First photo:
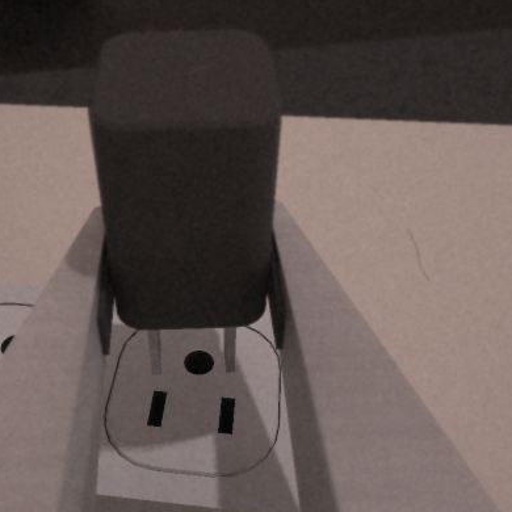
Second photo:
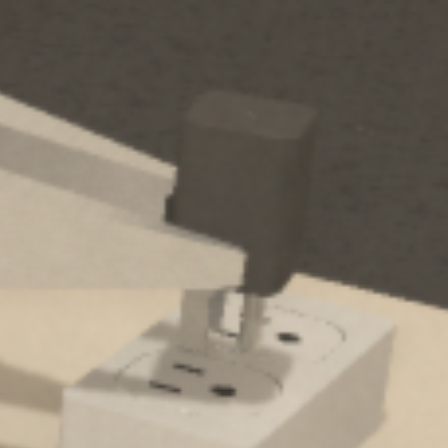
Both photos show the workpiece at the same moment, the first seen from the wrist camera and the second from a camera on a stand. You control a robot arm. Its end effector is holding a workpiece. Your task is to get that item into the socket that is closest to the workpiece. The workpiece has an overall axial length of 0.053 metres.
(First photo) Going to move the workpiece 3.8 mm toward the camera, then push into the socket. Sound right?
Not yet. Roll the workpiece 9 deg clockwise, as seen from its top. Then make that move, and slide it straight in.
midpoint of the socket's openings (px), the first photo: [195, 388]
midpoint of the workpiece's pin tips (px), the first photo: [192, 337]
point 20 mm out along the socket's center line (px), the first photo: [193, 317]
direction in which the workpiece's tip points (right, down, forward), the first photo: [0.02, 0.76, 0.65]
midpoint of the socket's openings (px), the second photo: [198, 384]
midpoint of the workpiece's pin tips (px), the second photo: [221, 344]
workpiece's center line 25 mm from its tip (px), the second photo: [235, 236]
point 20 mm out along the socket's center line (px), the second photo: [209, 299]
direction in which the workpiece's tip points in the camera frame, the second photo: [-0.04, 0.91, 0.42]
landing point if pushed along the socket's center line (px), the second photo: [216, 387]
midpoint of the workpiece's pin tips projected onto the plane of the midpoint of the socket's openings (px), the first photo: [193, 371]
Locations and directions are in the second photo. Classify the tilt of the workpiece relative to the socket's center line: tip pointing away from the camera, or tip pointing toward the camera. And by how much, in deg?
0 deg
